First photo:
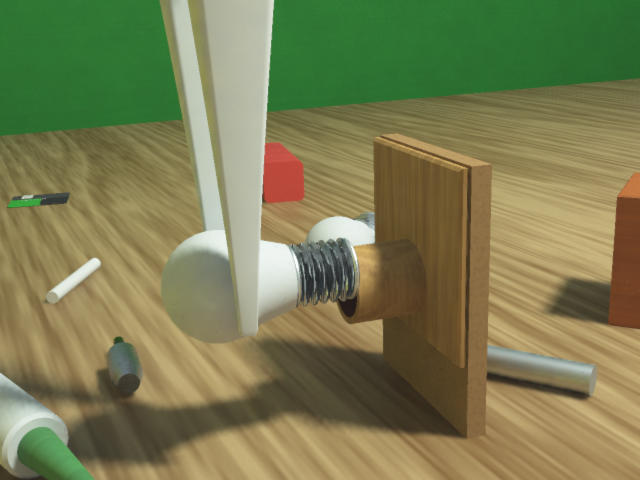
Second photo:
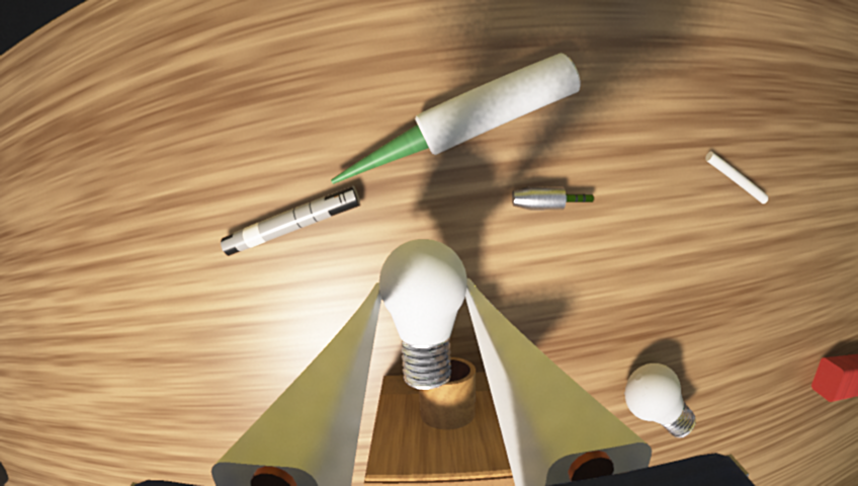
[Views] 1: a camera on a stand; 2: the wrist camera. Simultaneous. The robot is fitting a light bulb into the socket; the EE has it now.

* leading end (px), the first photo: (349, 268)
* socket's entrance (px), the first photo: (345, 285)
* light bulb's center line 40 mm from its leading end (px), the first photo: (199, 289)
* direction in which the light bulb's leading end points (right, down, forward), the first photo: [0.94, -0.12, 0.31]
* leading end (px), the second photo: (427, 377)
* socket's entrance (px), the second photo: (446, 370)
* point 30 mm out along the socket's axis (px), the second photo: (444, 293)
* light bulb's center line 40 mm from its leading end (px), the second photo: (422, 268)
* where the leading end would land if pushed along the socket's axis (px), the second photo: (427, 381)
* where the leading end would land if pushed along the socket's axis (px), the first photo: (353, 267)
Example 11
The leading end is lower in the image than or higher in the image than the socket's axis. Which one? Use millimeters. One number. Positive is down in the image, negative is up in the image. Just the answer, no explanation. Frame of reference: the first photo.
-4.6
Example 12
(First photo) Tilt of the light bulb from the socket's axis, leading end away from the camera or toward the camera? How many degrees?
0 degrees
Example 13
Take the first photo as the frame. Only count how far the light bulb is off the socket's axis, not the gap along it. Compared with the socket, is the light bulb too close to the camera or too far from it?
Too close
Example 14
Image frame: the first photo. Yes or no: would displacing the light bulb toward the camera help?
No
